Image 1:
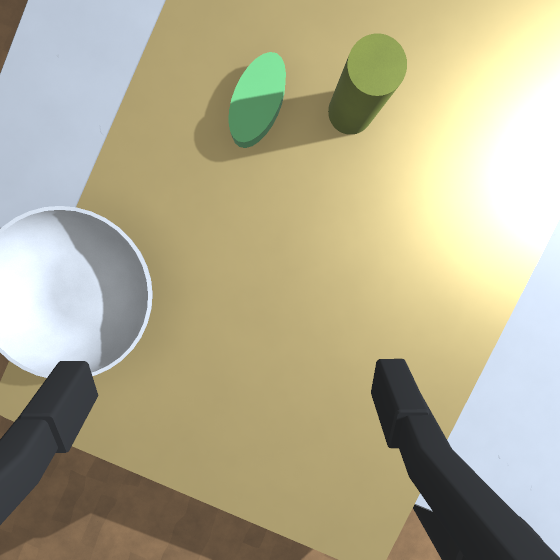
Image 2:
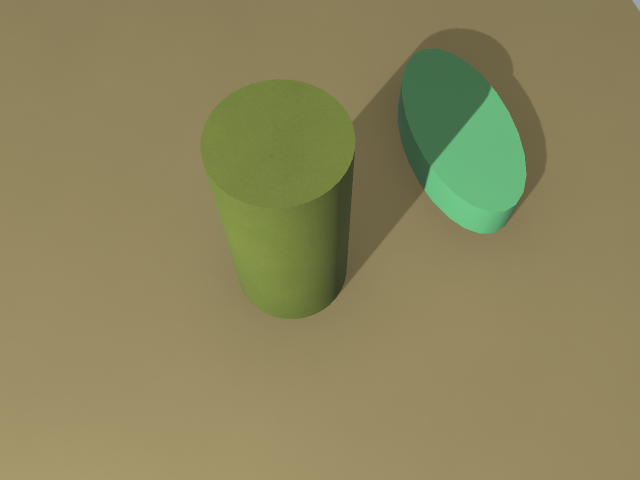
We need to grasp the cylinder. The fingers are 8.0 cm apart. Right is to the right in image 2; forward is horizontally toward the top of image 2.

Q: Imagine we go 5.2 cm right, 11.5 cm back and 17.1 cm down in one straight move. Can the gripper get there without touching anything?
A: Yes
